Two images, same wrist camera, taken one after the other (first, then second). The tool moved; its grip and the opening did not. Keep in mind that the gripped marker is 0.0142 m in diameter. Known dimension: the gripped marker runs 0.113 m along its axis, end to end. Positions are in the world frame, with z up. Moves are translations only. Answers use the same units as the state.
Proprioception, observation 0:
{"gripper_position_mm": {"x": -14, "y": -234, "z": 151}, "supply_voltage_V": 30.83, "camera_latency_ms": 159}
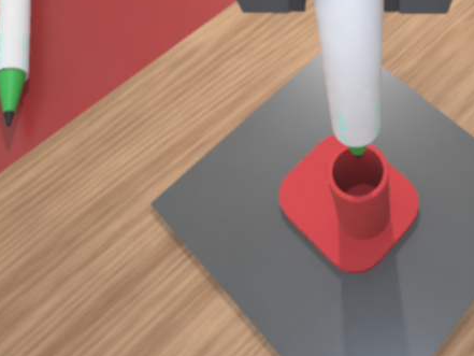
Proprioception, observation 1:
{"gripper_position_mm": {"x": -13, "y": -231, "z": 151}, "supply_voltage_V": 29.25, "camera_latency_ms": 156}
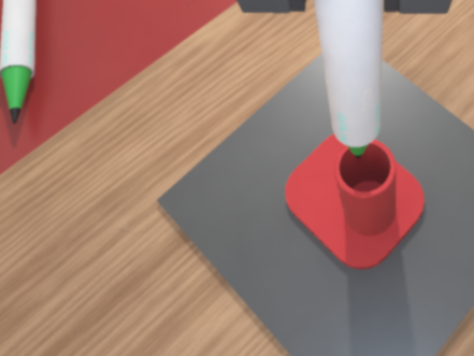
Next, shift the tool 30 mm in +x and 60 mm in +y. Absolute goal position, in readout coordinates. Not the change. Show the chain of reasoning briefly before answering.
Now at {"x": -13, "y": -231, "z": 151}
Move by {"x": 30, "y": 60, "z": 0}
x: -13 + 30 = 17
y: -231 + 60 = -171
z: 151 + 0 = 151
So: {"x": 17, "y": -171, "z": 151}
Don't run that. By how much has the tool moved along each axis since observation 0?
{"x": 1, "y": 3, "z": 0}
